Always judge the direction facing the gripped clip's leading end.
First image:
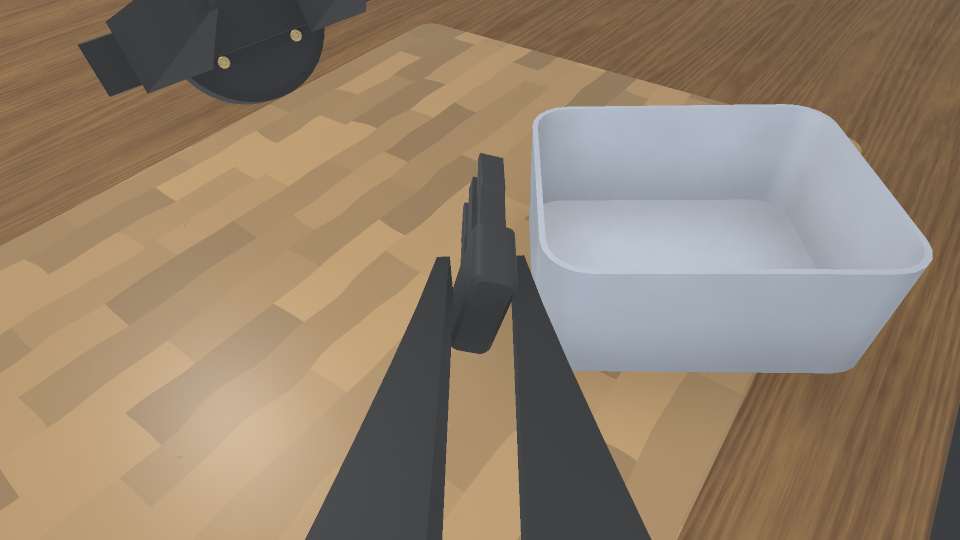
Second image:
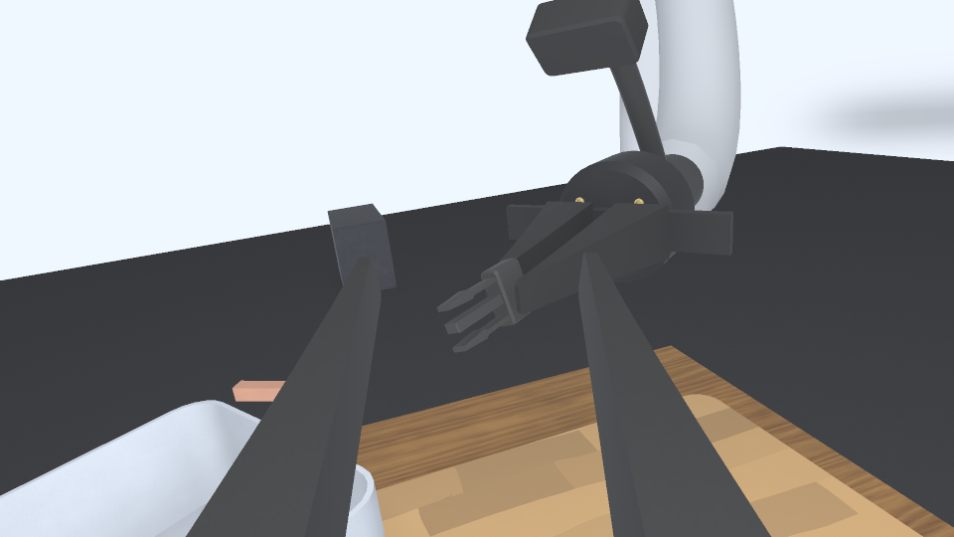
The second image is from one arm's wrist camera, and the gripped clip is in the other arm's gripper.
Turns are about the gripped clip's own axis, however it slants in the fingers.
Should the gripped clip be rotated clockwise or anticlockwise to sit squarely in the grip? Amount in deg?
17 deg clockwise
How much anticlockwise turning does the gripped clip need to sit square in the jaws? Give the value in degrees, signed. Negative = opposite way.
-17
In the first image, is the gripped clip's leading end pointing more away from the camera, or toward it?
away
